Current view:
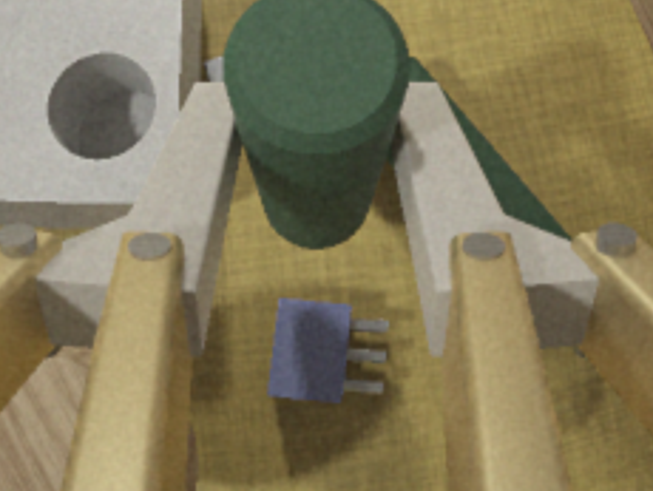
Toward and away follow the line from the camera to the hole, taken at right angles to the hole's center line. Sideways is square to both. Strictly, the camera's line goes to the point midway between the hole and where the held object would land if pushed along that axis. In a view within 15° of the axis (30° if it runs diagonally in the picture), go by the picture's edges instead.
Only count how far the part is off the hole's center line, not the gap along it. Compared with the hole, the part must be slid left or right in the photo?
Left
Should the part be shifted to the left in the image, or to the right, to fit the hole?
It should be shifted to the left.
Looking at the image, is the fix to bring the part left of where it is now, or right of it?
The fix is to bring it left.
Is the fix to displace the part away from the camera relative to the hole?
Yes
